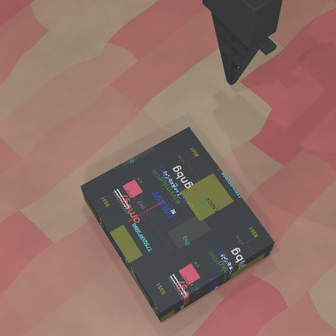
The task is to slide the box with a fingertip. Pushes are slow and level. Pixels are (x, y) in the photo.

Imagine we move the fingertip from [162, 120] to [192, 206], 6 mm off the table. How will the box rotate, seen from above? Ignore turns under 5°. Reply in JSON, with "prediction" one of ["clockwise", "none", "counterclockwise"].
{"prediction": "clockwise"}
